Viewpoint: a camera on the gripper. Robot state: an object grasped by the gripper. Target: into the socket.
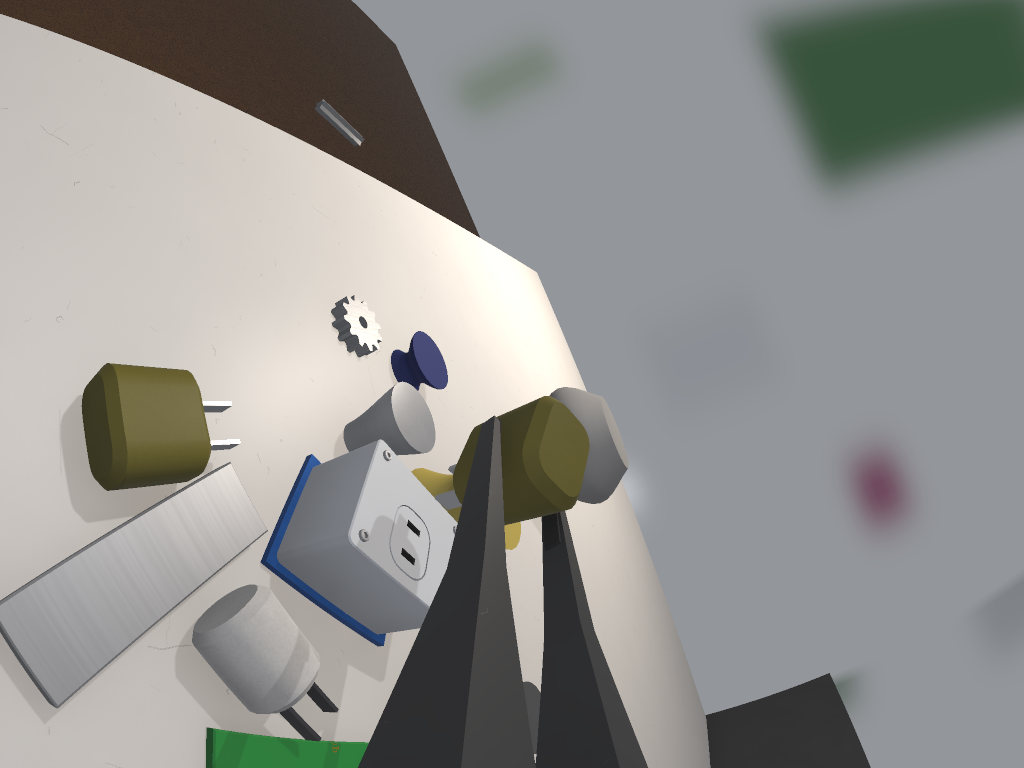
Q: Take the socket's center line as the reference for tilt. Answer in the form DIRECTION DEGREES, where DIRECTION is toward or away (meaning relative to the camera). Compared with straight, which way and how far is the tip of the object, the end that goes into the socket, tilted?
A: away 20
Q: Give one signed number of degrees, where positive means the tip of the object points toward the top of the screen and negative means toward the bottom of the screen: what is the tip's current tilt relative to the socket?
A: 2
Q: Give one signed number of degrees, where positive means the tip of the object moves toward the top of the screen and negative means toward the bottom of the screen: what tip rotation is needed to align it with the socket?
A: -2
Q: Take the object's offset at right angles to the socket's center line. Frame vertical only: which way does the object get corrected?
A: Toward the bottom
